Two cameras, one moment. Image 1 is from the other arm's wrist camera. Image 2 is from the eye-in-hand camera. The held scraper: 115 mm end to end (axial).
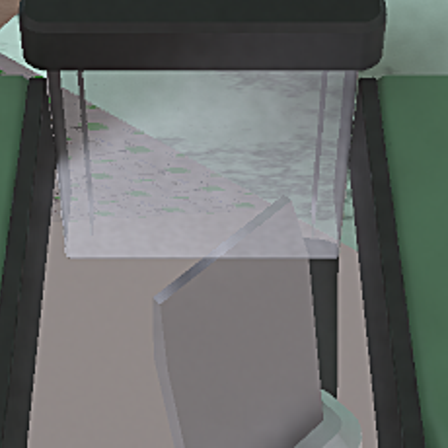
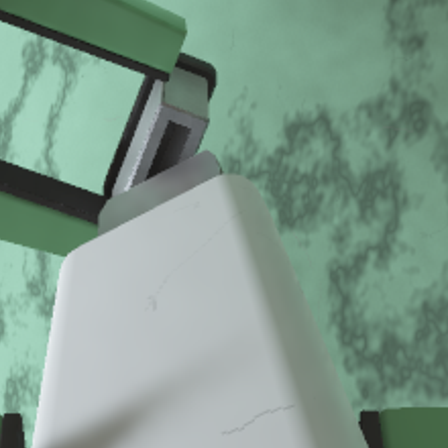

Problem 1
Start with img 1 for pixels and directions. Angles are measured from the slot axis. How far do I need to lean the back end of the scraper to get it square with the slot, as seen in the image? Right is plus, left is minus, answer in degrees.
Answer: -6.3°

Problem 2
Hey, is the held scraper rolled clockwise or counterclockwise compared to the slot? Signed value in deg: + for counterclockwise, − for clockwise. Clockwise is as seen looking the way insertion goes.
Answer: -41.4

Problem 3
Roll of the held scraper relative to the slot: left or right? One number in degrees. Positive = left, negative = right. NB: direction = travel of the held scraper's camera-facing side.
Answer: -41.4

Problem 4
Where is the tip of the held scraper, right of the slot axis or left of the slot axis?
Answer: right

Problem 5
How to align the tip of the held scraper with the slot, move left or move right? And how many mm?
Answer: 1.8 mm left
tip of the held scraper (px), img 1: (224, 247)
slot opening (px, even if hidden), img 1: (202, 226)
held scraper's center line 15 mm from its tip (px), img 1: (240, 351)
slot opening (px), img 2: (155, 184)
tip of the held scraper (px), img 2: (158, 177)
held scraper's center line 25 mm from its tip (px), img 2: (163, 224)
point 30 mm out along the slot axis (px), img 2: (150, 266)
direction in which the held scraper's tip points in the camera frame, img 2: [-0.05, -0.30, 0.95]
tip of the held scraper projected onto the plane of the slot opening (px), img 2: (158, 172)
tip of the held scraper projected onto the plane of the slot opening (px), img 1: (224, 228)

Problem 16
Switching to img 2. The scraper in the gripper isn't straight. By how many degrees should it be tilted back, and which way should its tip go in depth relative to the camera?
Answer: 5.9°, tip toward the camera

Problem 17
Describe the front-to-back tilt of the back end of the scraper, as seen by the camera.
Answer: Leaning toward the camera
